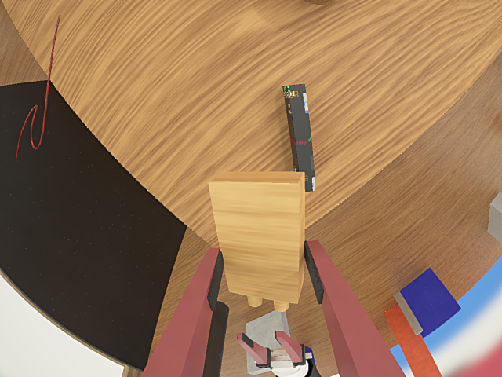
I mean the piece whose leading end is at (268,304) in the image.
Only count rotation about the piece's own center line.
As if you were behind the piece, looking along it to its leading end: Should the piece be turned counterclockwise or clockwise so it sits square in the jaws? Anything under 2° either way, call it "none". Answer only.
Counterclockwise
